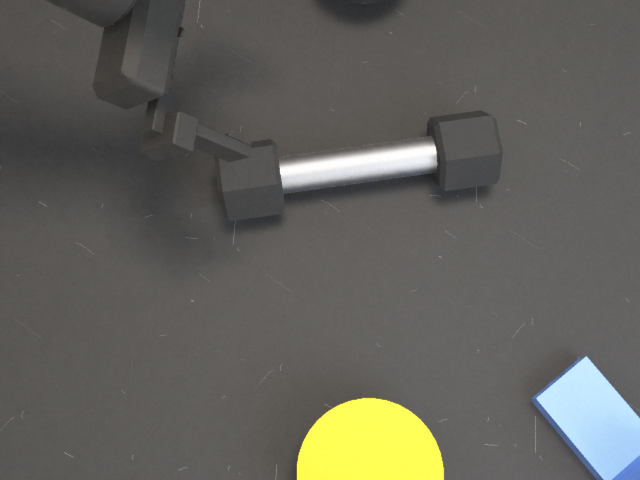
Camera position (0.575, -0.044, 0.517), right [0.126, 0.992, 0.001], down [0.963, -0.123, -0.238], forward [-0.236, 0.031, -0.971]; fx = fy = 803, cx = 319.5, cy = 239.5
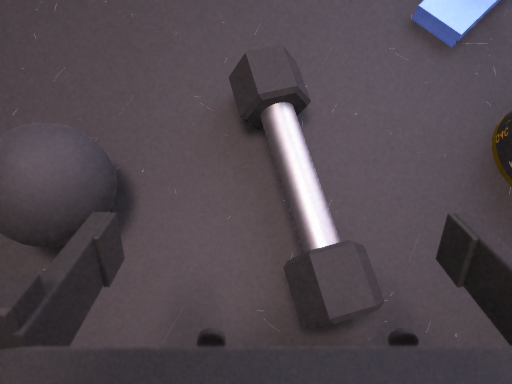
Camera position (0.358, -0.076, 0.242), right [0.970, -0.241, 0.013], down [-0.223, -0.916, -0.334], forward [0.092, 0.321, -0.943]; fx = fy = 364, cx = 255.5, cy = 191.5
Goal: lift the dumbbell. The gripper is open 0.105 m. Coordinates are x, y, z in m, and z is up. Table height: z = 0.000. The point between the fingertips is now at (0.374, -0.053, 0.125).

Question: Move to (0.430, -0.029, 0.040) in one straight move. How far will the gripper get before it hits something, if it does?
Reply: All the way
